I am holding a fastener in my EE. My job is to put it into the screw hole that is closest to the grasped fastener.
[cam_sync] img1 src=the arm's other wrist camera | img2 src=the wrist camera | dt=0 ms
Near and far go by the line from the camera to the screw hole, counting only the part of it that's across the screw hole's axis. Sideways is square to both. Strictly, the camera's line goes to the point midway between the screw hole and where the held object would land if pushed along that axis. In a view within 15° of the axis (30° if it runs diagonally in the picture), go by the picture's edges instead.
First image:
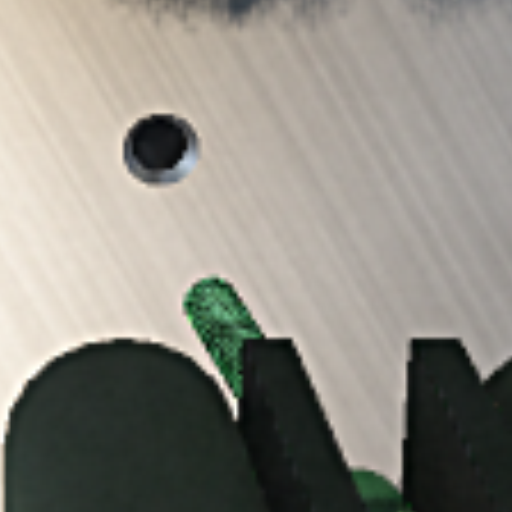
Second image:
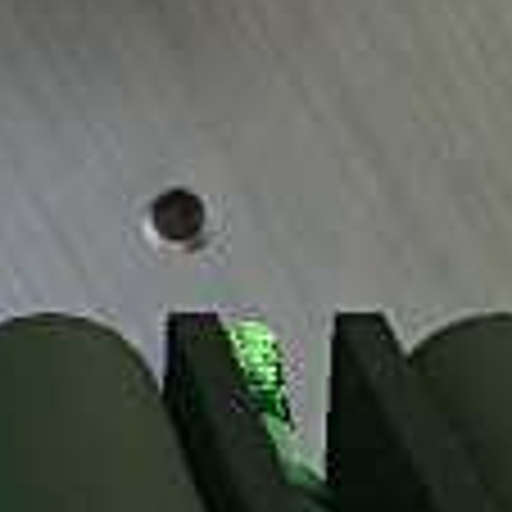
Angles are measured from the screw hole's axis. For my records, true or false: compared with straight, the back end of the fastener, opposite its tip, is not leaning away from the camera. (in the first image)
False
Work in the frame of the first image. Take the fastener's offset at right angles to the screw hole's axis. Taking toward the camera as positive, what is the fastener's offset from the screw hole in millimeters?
-0.8 mm
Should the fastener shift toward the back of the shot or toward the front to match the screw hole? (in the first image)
Toward the front
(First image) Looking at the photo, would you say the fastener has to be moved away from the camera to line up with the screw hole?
No
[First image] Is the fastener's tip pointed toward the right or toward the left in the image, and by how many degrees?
Toward the left, 6°
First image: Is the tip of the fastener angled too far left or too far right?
Too far left
